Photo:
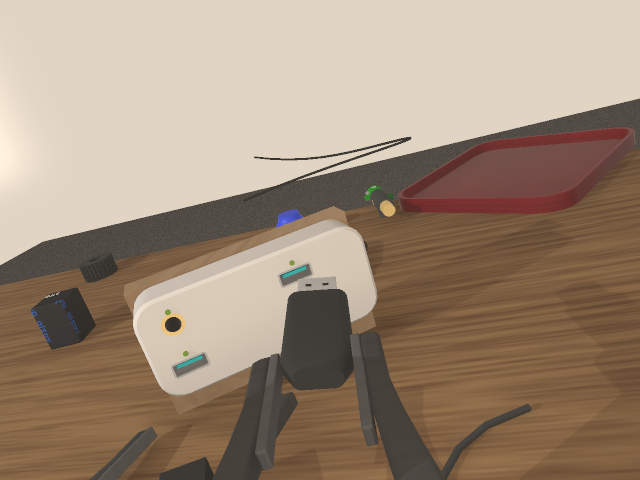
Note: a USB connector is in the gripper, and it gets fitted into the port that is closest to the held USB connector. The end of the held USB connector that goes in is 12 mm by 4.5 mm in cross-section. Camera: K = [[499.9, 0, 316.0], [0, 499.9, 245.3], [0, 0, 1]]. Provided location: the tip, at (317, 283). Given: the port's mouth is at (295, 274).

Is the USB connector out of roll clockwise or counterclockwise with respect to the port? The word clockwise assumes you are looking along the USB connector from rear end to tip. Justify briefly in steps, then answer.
Across its tip, its midline runs from (298, 285) to (336, 282)
Matched to the port, that would run from (299, 288) to (335, 279)
So it's rolled about 12° clockwise
=> Clockwise

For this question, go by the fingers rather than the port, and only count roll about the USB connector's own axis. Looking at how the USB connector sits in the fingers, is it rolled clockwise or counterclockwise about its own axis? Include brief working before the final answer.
Across its tip, its midline runs from (298, 285) to (336, 282)
Square in the fingers, that would run from (299, 288) to (335, 279)
So it's rolled about 12° clockwise
=> Clockwise

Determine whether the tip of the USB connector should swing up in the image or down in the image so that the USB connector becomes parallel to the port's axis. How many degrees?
Down, 5°

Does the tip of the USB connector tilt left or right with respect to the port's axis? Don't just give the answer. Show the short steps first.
Tip at (317, 283)
50 mm back along its center line: (317, 373)
If it were straight, that would be at (388, 350)
The difference has a component of 66.1 px left
At about 4.12 px/mm, that's 66.1 / 4.12 = 16.0 mm
Its rear end leans asin(16.0 / 50) = 19° that way, so its tip points right
=> Right

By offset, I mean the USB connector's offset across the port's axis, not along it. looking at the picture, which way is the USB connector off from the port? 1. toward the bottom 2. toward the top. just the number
2
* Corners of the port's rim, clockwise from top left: (279, 275), (308, 263), (312, 274), (282, 286)
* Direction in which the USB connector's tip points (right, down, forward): [0.00, -0.33, 0.94]
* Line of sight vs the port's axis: 24°
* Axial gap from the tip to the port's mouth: 30.2 mm
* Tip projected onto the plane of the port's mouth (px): (291, 259)
